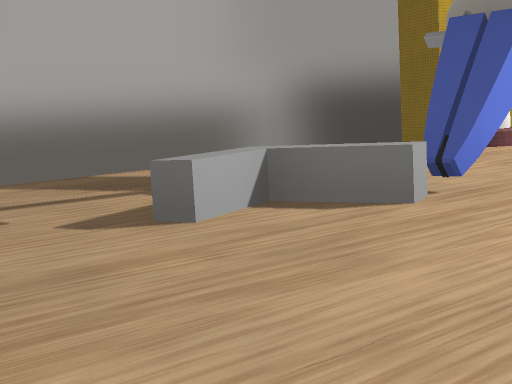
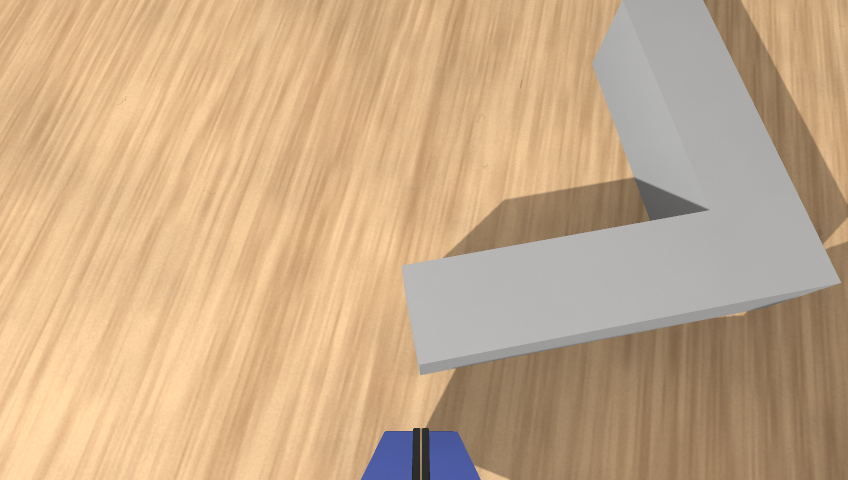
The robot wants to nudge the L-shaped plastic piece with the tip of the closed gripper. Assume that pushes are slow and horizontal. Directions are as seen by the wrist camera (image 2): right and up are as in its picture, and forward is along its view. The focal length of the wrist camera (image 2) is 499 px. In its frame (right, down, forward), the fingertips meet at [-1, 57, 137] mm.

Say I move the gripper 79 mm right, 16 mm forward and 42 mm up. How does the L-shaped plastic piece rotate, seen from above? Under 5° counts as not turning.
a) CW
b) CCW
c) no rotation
c

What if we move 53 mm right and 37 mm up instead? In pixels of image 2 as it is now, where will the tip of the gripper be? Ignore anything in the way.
[614, 310]

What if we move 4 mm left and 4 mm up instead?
[406, 430]
